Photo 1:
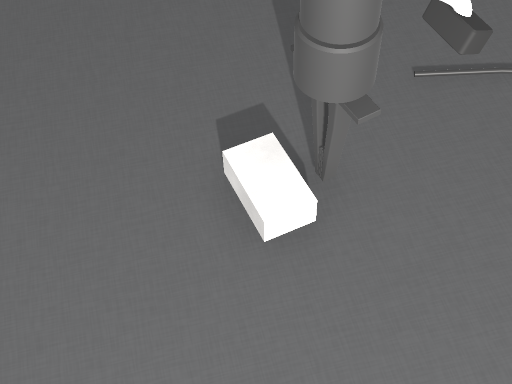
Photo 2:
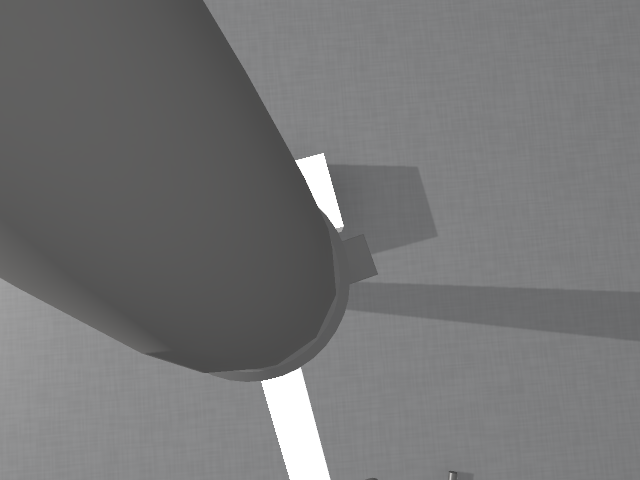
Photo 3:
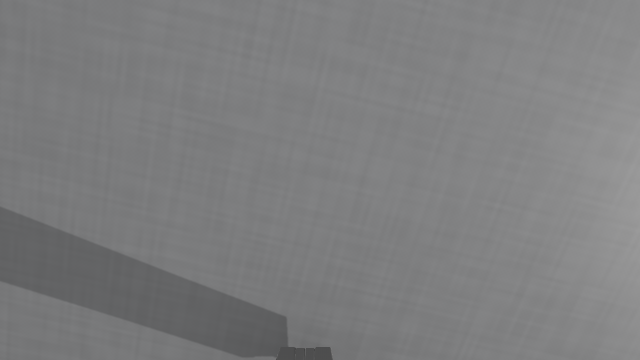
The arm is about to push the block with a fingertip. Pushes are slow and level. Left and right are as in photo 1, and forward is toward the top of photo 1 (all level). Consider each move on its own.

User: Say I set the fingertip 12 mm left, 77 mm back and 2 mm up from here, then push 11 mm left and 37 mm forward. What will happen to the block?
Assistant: It slides, and turns counterclockwise by about 10° (seen from above).

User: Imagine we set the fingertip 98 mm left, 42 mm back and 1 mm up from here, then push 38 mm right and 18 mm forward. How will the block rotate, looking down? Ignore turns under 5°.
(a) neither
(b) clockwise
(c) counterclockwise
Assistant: a

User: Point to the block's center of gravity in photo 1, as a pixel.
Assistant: [268, 185]

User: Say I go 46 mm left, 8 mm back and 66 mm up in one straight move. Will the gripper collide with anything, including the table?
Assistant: No

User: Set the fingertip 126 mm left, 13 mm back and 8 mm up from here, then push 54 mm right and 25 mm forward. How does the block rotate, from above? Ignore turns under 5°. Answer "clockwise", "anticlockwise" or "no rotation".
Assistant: clockwise

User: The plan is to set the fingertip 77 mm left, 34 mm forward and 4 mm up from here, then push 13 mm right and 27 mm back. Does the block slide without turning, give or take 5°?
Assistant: Yes

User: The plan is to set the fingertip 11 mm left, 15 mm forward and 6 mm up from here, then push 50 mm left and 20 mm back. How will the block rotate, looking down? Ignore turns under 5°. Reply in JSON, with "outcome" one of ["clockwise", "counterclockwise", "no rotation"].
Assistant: {"outcome": "counterclockwise"}

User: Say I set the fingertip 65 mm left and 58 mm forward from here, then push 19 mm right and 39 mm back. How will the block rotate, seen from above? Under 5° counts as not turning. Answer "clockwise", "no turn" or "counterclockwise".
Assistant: clockwise

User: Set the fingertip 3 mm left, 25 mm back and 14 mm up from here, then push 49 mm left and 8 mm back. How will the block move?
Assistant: It slides, and turns clockwise by about 20° (seen from above).

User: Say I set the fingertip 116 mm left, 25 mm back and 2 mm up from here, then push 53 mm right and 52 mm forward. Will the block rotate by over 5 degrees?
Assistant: Yes

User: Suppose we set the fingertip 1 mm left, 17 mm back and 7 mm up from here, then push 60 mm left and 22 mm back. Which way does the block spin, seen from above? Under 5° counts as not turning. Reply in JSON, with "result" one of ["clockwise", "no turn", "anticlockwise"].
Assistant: {"result": "clockwise"}

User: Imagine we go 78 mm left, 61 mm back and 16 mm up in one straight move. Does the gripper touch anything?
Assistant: Yes

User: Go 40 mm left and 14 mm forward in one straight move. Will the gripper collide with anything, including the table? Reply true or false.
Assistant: true
